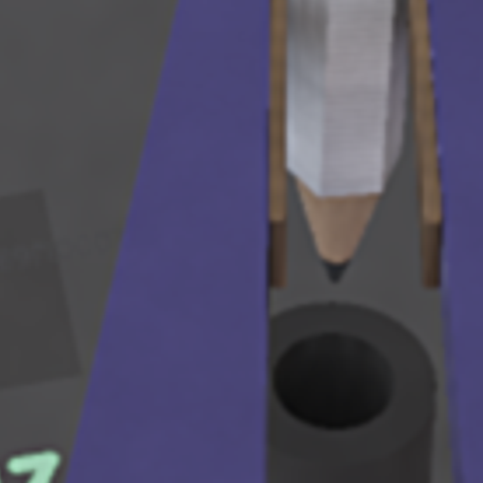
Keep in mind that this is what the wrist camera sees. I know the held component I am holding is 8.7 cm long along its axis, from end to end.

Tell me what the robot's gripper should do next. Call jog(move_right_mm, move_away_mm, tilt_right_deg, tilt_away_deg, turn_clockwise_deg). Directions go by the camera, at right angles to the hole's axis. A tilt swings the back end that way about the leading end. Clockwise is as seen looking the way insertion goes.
jog(0.1, 0.0, -1, 0, 0)
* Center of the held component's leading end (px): (334, 278)
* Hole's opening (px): (333, 380)
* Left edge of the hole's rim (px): (272, 377)
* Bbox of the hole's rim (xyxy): [272, 332, 394, 430]
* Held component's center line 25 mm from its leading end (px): (349, 7)
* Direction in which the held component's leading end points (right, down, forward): [0.00, 0.84, 0.54]
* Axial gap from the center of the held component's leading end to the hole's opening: 10.6 mm
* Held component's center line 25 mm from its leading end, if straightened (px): (340, 7)
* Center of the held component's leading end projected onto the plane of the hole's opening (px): (332, 380)
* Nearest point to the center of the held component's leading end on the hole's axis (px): (335, 278)
